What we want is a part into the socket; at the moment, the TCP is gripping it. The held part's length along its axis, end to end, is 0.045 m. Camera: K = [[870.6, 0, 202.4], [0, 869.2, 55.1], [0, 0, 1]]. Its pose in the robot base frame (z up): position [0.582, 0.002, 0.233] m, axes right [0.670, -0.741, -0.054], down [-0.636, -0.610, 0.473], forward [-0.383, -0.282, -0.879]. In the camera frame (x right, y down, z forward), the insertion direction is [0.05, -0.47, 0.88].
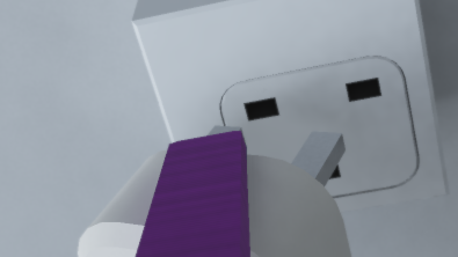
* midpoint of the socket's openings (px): [320, 135]
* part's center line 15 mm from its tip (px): [259, 220]
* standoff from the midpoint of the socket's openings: 12 mm
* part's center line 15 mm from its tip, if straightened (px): [291, 220]
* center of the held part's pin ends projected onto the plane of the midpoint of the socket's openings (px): [286, 140]
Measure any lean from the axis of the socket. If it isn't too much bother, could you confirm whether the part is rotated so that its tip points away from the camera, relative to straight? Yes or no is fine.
No
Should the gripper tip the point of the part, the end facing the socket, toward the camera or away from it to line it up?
Away from it
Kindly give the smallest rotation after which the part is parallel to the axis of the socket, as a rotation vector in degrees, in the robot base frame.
[14, 20, 0]
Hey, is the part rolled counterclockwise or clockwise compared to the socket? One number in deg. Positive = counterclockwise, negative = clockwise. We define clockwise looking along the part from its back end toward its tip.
0
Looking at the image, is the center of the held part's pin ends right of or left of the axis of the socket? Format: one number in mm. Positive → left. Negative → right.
7
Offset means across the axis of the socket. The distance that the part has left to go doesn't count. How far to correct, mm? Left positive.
-7 mm
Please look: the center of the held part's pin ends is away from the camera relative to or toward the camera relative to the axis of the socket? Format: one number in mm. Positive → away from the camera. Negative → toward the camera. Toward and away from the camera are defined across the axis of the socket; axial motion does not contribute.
1
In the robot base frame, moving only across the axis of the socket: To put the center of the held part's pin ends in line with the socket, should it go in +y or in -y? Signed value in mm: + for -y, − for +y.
4
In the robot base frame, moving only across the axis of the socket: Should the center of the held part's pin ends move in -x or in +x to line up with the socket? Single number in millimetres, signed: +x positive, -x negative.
6
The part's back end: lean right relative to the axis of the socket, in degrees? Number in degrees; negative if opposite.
-24
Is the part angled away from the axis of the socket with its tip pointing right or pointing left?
right
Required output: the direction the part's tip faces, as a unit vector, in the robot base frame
[0.33, -0.24, -0.91]
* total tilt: 24°
